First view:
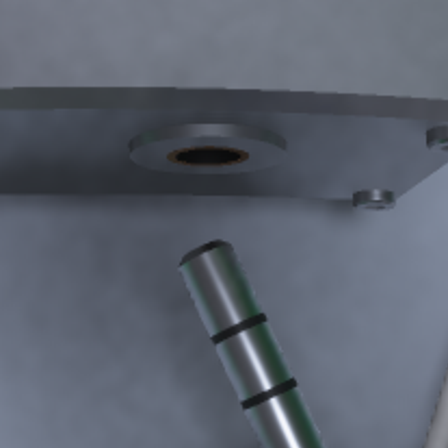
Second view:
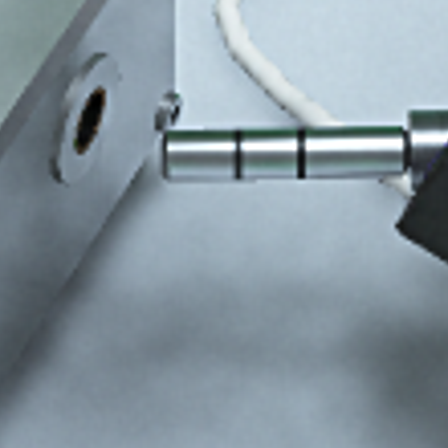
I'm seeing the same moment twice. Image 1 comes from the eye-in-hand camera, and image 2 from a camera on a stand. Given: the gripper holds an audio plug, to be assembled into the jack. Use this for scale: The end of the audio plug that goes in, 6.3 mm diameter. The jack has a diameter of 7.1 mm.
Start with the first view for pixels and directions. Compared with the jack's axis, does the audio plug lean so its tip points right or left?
left
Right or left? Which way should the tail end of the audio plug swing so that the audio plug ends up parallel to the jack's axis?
left
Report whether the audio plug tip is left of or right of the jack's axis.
left
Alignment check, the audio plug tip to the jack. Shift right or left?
right
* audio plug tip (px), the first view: [201, 248]
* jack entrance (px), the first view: [208, 156]
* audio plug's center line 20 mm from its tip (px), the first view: [280, 419]
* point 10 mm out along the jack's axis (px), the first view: [209, 248]
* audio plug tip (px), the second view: [160, 155]
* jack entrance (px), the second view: [89, 120]
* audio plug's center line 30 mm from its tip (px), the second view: [409, 151]
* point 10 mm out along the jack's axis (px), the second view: [163, 145]
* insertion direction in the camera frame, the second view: [-0.87, -0.31, 0.39]
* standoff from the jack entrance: 0.0099 m
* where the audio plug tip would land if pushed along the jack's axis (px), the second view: [87, 130]
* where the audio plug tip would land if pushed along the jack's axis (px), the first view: [199, 158]
